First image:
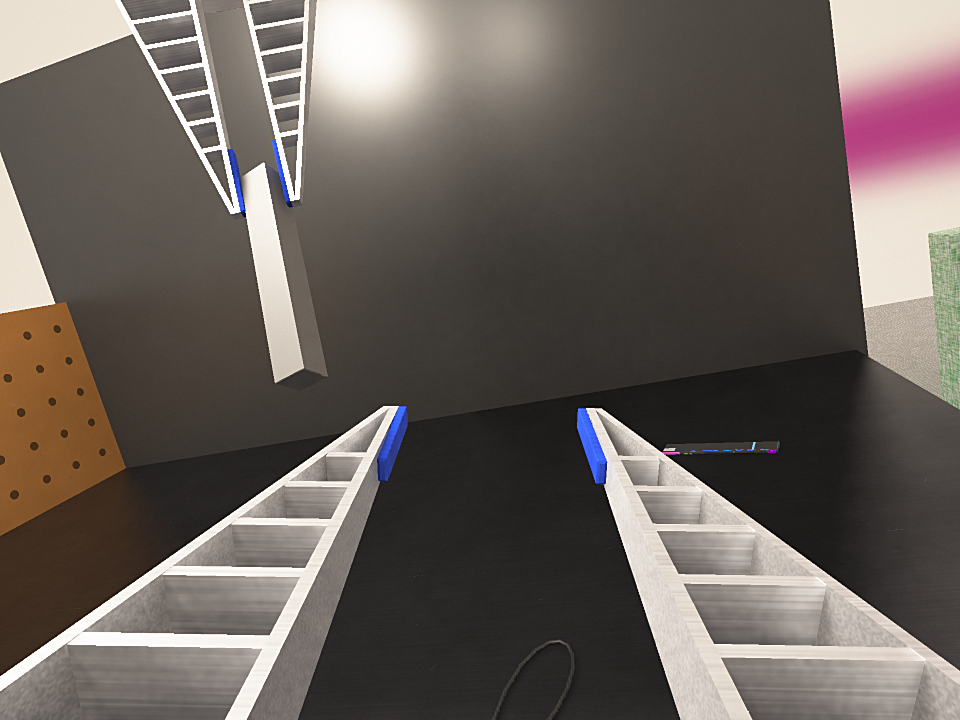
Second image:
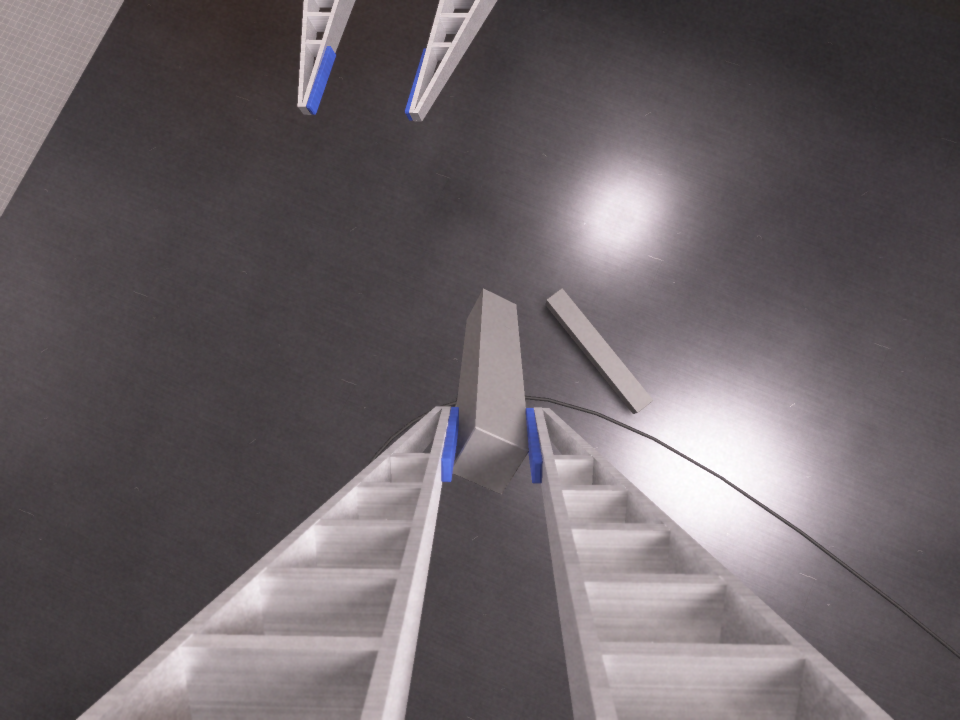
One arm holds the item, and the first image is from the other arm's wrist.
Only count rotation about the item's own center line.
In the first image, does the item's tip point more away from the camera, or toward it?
Toward

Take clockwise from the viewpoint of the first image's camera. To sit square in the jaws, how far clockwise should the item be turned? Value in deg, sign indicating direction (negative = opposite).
+27
